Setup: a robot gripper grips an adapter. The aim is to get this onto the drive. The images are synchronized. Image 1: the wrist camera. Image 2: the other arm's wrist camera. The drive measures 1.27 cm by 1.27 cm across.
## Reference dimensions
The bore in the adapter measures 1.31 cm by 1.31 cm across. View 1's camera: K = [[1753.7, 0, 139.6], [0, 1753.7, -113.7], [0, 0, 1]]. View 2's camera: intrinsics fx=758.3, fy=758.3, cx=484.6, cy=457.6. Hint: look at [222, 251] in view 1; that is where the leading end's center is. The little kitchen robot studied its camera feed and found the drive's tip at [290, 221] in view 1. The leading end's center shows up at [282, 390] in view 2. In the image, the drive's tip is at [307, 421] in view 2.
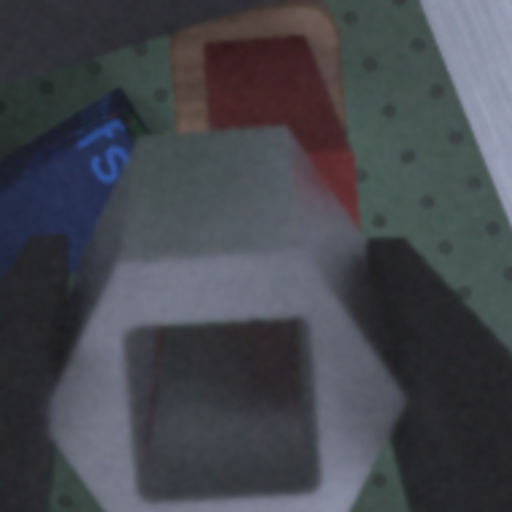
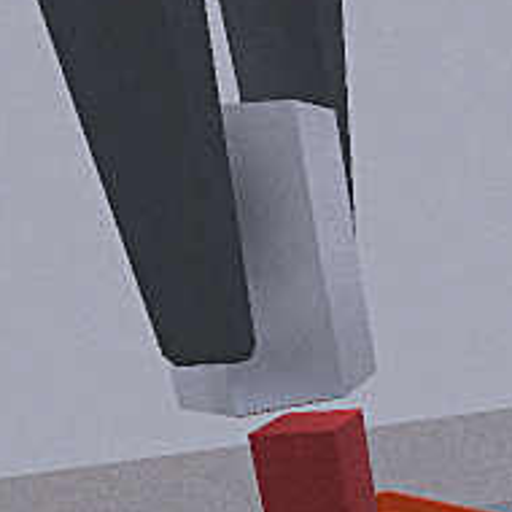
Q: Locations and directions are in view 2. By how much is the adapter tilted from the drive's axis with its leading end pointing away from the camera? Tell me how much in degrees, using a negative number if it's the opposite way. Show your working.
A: If it were straight, the adapter would be seen about 80° from end-on
It's seen about 78° from end-on
Its back end leans 80 - 78 = 2° towards the camera, so its leading end points away from the camera
So: +2

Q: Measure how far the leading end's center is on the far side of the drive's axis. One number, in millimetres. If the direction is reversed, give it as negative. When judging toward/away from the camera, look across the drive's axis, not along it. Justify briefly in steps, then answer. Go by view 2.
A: View 2: leading end at [282, 390], drive at [307, 421]
View 1: leading end at [222, 251], drive at [290, 221]
Let g be the gap along the axis, d the offset away from view 2's camera, and s the offset to the right in view 2
s ≈ -2.6 mm
In view 2 it looks 4.5 mm out along the axis: 0.98 g + 0.21 d = 4.5
In view 1 it looks -6.5 mm across the axis (right is positive): 0.96 d + 0.28 s = -6.5
Solving: g = 5.9 mm, d = -6.0 mm
So: -6.0

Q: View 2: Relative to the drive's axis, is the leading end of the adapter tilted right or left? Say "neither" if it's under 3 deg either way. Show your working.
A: Leading end at [282, 390]
30 mm back along its center line: [232, 146]
If it were straight, that would be at [237, 146]
The difference has a component of 4.7 px left
At about 8.66 px/mm, that's 4.7 / 8.66 = 0.5 mm
Its back end leans asin(0.5 / 30) = 1° that way, so its leading end points right
So: neither
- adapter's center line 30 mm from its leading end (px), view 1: [222, 392]
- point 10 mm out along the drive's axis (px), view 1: [299, 258]
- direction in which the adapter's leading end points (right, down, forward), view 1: [0.05, -0.13, 0.99]
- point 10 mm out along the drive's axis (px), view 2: [294, 351]
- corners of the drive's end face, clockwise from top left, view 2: [245, 436], [284, 413], [363, 408], [333, 431]
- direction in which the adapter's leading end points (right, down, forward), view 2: [0.11, 0.94, 0.32]
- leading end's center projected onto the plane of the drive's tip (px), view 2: [290, 433]
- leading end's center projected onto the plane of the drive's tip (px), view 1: [219, 230]

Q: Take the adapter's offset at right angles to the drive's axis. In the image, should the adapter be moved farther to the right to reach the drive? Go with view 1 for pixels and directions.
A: Yes
